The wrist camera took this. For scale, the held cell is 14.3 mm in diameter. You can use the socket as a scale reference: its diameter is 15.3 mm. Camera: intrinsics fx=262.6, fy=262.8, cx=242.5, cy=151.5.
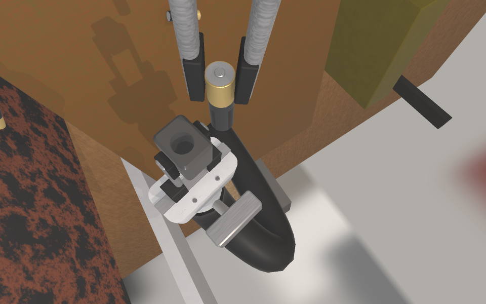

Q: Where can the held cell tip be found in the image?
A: (222, 121)
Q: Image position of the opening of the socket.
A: (182, 142)
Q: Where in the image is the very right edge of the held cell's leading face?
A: (233, 119)
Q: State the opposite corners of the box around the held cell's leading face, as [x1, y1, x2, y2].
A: [211, 110, 233, 131]
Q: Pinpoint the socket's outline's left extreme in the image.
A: (169, 144)
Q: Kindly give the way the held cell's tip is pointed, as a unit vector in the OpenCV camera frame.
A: [-0.05, 0.32, 0.95]
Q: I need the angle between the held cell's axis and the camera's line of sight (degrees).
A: 25.2
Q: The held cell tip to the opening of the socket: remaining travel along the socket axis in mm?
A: 6.9 mm
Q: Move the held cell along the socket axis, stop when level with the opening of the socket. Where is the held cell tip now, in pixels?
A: (221, 125)
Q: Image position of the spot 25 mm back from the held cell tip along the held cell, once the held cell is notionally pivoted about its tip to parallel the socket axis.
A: (223, 102)
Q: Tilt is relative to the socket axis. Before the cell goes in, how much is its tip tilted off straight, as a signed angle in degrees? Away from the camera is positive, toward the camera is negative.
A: -2.5°
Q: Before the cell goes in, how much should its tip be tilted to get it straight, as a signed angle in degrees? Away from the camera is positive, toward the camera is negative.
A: +2.5°
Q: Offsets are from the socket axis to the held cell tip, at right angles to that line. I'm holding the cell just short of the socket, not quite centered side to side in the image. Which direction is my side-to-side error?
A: Rightward.
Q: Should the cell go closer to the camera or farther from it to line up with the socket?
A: Closer
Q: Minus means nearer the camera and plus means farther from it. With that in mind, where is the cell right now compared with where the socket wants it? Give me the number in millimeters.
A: +9.4 mm
